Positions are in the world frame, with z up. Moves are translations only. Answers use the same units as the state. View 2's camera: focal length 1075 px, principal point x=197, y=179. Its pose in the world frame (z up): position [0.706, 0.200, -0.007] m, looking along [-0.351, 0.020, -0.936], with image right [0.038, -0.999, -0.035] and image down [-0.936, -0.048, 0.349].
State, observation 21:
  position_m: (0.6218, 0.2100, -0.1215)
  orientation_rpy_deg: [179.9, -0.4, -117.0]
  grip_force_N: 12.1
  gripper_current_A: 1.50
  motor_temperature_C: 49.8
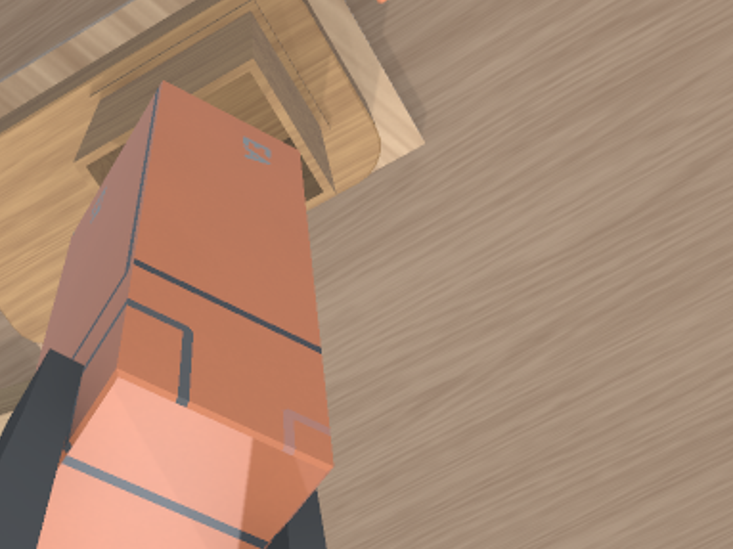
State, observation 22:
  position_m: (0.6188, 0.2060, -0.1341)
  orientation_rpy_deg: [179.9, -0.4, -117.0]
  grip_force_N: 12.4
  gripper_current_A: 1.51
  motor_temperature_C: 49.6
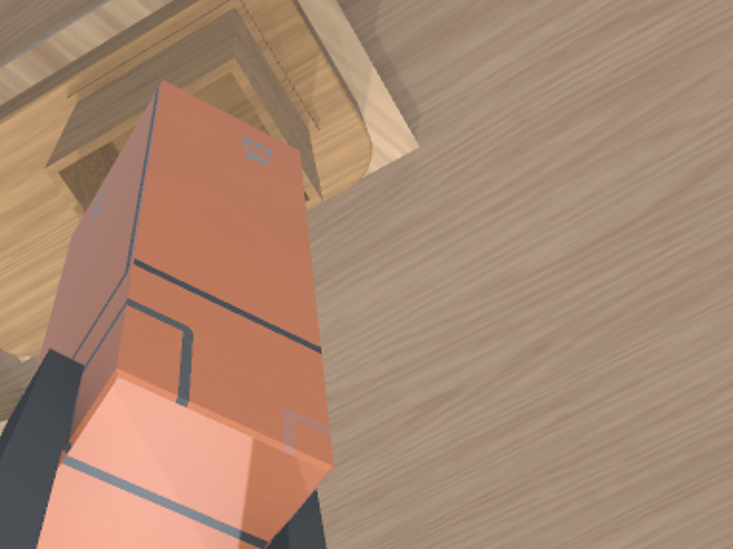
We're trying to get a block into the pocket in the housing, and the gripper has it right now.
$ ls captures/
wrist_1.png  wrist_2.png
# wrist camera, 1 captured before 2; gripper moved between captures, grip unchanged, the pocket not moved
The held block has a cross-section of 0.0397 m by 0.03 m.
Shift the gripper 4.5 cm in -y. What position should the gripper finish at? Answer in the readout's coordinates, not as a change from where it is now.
(0.6188, 0.1610, -0.1341)
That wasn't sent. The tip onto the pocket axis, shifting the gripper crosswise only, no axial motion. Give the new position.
(0.6187, 0.2060, -0.1341)
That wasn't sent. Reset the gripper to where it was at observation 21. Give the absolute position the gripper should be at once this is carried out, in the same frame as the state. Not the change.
(0.6218, 0.2100, -0.1215)
